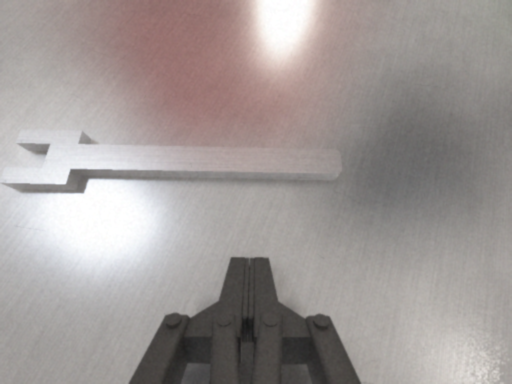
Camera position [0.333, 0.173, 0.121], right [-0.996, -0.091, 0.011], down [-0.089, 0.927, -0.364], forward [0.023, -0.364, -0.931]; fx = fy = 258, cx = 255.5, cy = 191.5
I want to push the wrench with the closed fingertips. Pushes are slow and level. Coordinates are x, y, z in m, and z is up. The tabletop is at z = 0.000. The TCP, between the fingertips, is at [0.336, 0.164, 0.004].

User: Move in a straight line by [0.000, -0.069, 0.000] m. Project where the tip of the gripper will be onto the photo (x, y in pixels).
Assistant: [262, 134]

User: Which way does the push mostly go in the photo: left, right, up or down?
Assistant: up

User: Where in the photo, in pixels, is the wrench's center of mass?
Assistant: [163, 161]

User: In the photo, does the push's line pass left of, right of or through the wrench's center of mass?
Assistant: Right of it

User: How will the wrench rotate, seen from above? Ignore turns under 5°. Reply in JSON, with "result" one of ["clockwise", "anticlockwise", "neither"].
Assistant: {"result": "anticlockwise"}
